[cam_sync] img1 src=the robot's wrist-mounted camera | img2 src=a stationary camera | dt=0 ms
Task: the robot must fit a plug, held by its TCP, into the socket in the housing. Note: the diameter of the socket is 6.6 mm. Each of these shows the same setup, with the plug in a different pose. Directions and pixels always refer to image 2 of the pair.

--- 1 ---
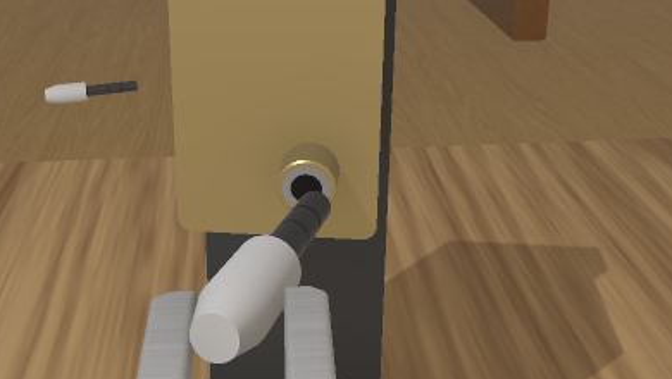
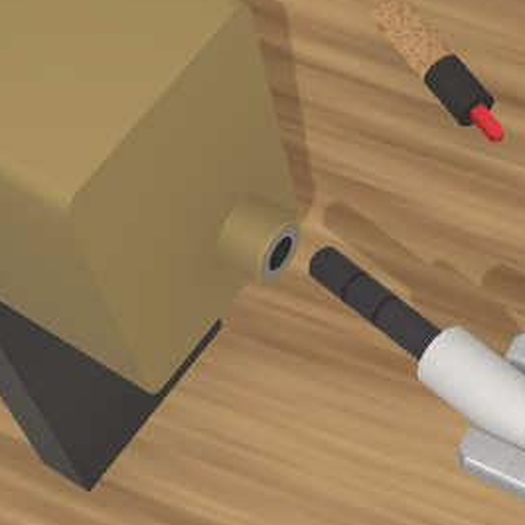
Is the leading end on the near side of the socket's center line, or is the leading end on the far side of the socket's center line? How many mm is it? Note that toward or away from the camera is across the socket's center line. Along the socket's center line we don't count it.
1.1 mm to the far side
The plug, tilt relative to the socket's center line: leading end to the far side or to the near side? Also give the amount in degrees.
11 degrees to the far side

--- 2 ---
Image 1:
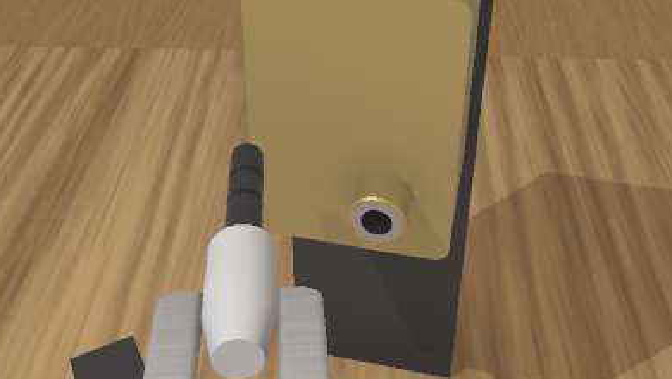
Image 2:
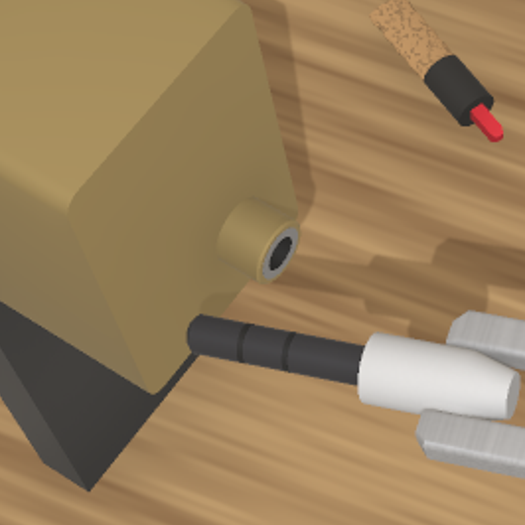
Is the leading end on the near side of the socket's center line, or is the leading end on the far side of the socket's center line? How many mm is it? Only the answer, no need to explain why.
23.4 mm to the near side

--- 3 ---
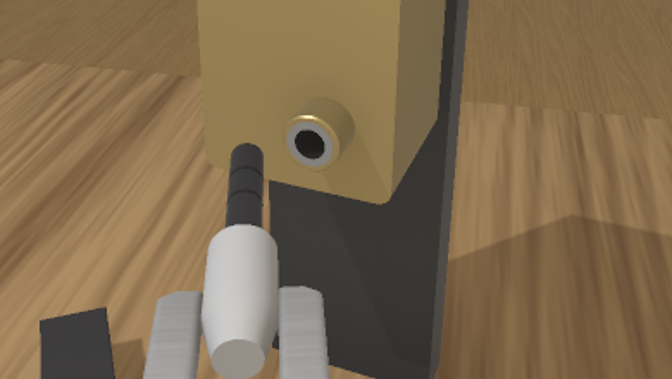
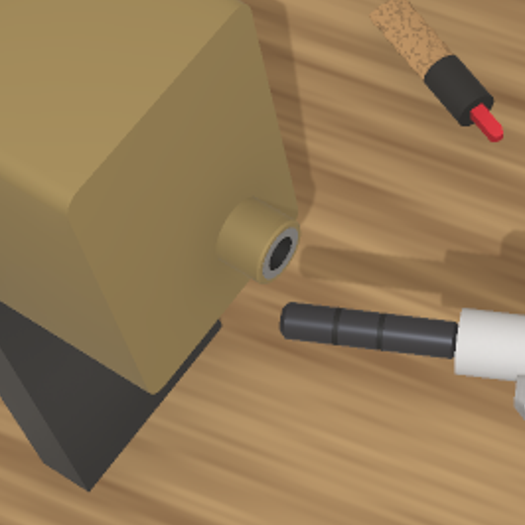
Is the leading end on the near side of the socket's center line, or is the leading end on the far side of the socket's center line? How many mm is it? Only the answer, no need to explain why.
3.1 mm to the near side
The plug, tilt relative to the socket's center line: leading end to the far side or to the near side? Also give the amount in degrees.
11 degrees to the near side

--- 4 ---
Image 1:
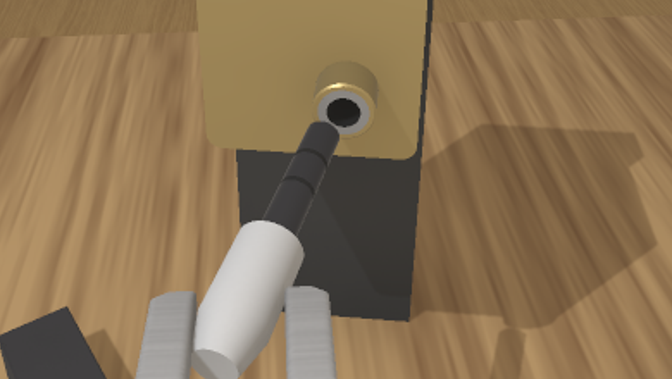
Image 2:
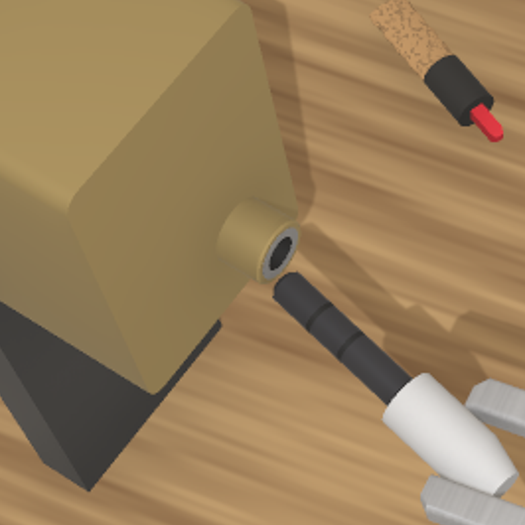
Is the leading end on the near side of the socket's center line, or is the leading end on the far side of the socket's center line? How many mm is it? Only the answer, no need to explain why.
1.5 mm to the far side

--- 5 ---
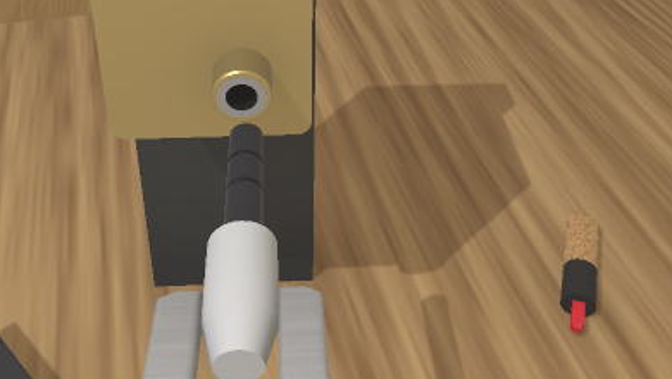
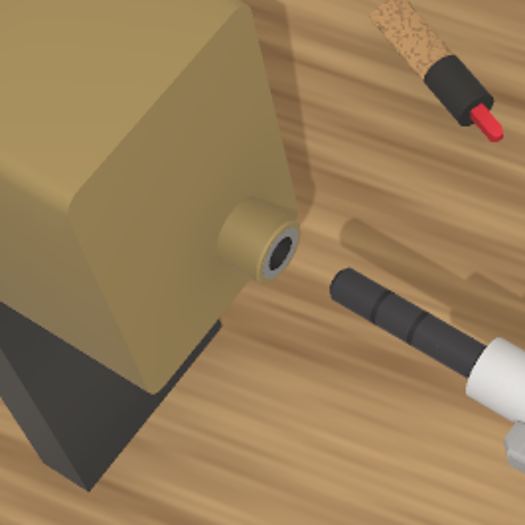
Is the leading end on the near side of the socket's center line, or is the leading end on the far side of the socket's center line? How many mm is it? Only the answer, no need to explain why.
1.2 mm to the far side
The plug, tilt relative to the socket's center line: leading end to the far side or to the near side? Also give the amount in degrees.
0 degrees

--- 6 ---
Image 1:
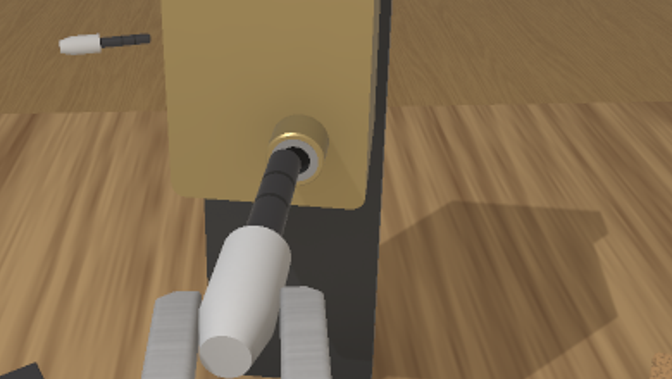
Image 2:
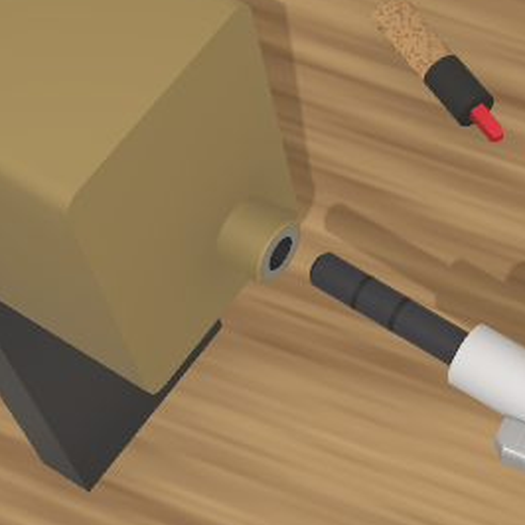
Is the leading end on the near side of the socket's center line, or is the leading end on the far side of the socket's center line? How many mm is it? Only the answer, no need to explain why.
4.6 mm to the near side
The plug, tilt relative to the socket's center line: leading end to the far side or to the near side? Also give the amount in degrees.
1 degree to the near side
